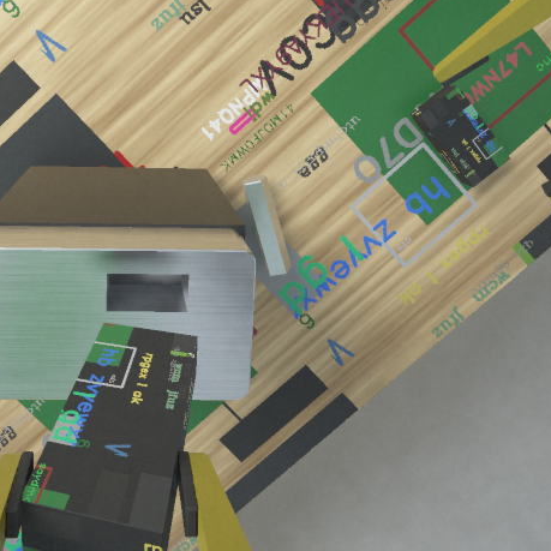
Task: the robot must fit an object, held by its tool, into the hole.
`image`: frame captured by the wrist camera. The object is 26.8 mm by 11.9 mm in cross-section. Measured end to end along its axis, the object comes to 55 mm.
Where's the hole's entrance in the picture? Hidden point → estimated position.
x=147, y=292
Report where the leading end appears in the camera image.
x=149, y=347
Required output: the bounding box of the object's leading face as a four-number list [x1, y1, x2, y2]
[104, 322, 197, 373]
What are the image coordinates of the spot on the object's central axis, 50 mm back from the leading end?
x=96, y=518
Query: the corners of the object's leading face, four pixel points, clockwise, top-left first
x=104, y=322, x=197, y=335, x=196, y=373, x=104, y=358
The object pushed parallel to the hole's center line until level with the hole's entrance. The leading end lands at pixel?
x=145, y=290
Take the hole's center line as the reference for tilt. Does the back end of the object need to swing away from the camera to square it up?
No
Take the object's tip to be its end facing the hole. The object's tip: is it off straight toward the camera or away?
Toward, by 5°.
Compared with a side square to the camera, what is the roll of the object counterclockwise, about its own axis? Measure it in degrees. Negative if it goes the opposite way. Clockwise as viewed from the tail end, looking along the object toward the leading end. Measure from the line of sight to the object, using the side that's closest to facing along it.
14
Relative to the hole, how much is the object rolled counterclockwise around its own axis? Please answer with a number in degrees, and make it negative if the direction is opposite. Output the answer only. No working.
0
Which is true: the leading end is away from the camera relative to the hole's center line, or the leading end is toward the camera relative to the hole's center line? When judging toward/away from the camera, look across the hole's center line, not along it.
Toward
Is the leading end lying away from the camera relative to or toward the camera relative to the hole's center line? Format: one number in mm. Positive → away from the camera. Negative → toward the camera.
-1
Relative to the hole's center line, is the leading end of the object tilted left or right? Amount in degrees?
Right, 14°
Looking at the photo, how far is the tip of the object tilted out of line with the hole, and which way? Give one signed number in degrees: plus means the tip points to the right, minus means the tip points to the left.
14°
